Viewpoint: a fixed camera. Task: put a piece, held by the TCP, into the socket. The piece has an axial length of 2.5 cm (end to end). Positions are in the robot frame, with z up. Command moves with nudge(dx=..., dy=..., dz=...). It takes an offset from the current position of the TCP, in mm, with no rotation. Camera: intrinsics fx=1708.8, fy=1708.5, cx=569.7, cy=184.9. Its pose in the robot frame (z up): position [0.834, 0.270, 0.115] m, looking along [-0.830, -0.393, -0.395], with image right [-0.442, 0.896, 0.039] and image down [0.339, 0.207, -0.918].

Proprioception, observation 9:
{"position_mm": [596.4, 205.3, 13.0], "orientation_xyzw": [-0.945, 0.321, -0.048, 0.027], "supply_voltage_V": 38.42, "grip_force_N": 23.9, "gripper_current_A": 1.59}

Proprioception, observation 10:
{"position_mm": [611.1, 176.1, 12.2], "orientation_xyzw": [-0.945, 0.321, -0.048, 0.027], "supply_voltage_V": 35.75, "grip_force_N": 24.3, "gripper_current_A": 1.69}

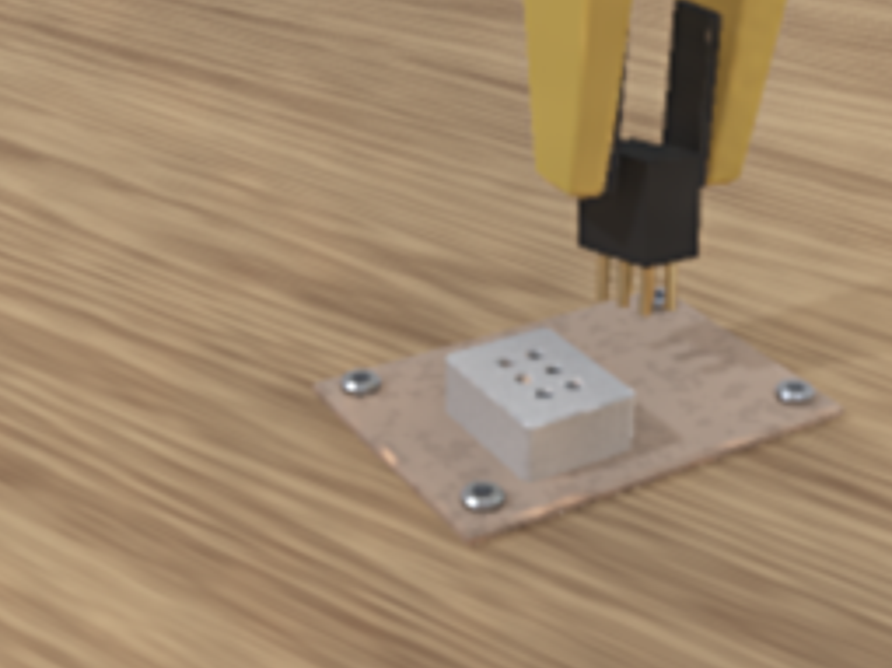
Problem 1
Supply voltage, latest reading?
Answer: 35.75 V
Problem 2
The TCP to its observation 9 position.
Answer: nudge(dx=-14.7, dy=29.2, dz=0.8)
